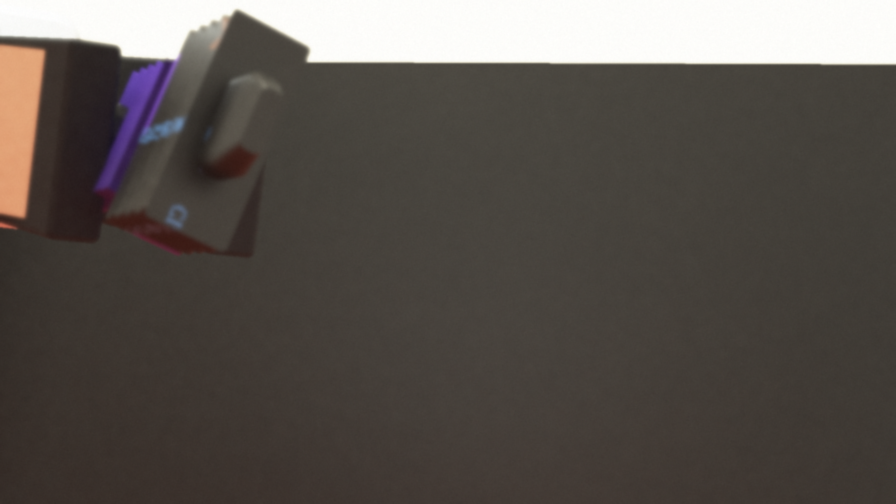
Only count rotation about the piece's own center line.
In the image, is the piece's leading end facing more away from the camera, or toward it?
Toward
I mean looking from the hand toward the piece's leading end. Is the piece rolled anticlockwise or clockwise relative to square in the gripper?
Anticlockwise
